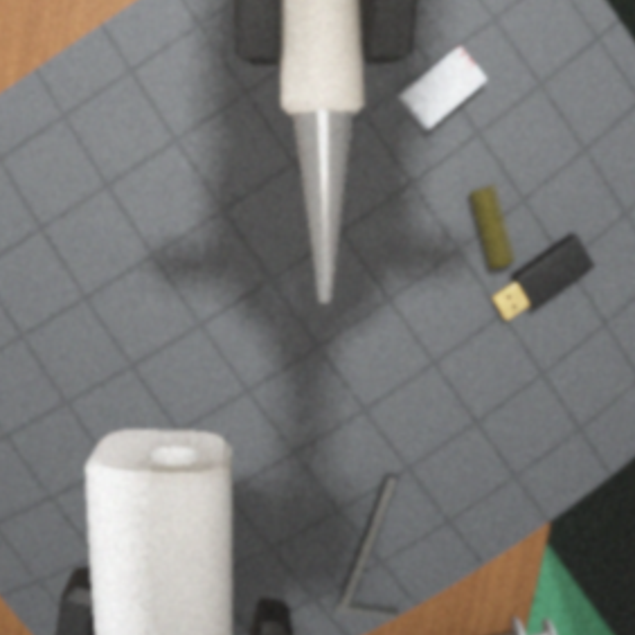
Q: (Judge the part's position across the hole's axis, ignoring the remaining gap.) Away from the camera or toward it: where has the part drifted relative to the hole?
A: Toward it
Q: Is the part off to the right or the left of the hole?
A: It's off to the right.
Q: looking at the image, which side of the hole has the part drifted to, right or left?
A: right
